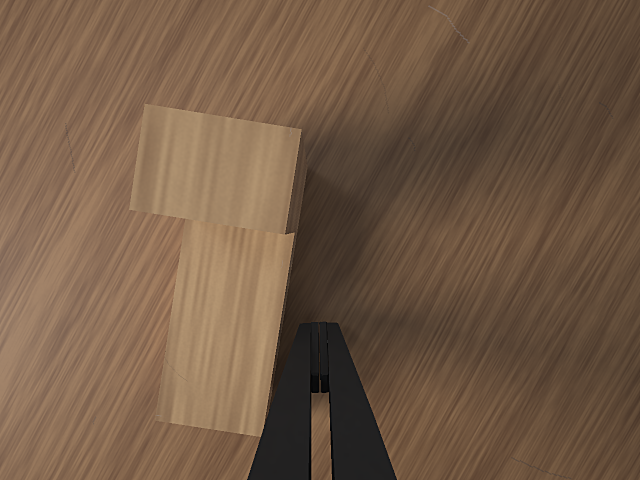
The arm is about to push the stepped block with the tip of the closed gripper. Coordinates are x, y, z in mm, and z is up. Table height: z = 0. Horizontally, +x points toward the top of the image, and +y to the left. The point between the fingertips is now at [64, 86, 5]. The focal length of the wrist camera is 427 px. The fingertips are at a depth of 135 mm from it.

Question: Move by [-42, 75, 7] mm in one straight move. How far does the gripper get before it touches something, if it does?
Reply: About 7 mm

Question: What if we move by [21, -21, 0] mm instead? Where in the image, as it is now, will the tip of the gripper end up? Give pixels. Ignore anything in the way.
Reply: [387, 263]

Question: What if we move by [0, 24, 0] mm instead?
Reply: [242, 330]
